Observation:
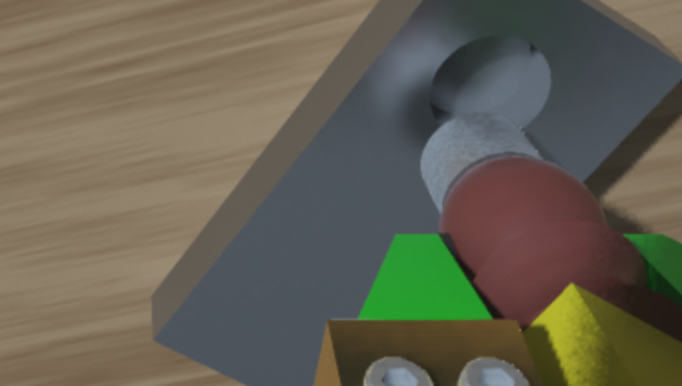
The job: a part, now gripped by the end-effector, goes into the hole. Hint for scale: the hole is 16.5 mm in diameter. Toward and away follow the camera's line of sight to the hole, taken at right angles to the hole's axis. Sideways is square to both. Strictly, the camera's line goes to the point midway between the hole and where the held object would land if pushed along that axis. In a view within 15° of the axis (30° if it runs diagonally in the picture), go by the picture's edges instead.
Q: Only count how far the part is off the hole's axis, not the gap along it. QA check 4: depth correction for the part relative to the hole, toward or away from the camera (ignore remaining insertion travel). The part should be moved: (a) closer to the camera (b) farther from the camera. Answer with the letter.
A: a

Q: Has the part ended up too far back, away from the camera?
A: Yes

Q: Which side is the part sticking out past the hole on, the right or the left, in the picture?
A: left
